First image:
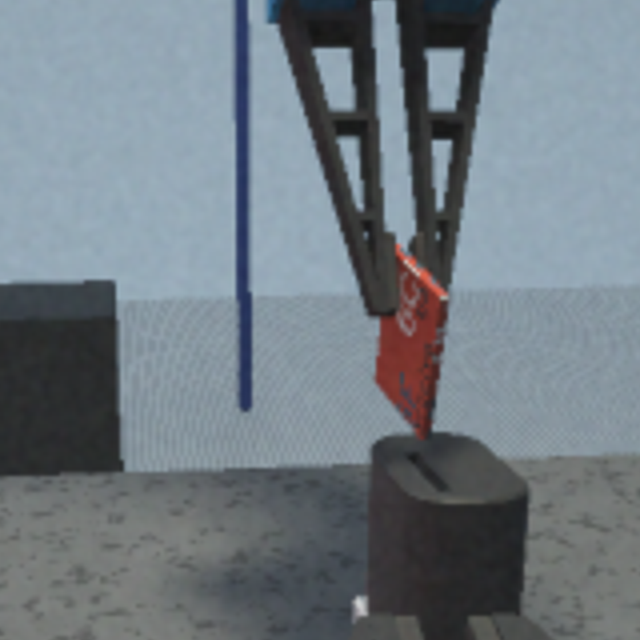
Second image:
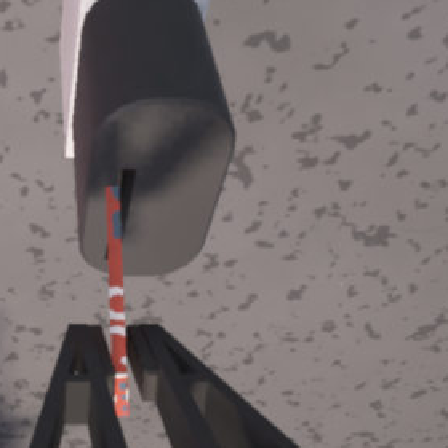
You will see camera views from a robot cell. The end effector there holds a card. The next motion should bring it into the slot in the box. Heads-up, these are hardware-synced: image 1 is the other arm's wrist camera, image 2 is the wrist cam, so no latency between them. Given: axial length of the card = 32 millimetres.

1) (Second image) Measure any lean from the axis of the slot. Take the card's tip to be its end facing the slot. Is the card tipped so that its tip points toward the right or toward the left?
Its tip points toward the right.
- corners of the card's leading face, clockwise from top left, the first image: (374, 381), (383, 380), (430, 439), (421, 441)
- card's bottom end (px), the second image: (114, 220)
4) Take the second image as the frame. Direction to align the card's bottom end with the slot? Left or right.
right
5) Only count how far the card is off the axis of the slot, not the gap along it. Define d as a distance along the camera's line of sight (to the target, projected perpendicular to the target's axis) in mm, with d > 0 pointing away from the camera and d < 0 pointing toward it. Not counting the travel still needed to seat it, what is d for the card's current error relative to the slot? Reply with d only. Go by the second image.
-10.0
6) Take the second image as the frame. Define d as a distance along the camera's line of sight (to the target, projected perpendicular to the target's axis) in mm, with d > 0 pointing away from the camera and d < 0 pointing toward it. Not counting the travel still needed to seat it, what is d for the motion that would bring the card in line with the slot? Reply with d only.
10.0
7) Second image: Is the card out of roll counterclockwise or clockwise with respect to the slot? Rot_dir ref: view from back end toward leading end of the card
counterclockwise
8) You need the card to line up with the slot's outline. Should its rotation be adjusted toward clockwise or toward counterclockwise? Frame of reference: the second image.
It should be adjusted toward clockwise.
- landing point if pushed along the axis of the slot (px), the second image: (109, 180)
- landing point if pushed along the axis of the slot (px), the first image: (400, 458)
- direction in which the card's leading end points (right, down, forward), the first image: [-0.02, 0.81, 0.59]
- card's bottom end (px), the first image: (401, 409)
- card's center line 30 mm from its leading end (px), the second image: (120, 386)
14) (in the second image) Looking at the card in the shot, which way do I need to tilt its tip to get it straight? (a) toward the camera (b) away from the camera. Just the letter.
b
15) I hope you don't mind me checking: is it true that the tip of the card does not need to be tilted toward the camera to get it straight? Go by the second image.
Yes
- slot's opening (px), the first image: (427, 471)
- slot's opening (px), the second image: (119, 217)
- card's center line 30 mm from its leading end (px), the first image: (417, 278)
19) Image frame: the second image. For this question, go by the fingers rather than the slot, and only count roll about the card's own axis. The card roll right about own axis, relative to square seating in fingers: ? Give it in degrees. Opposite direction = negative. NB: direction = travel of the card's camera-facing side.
-10
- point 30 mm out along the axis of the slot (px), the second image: (134, 342)
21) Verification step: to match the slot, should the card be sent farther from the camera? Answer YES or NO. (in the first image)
NO
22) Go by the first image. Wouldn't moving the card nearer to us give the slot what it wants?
Yes
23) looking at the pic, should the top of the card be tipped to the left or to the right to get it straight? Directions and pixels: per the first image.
left
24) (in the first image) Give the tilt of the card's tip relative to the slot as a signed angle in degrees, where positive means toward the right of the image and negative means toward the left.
-4°
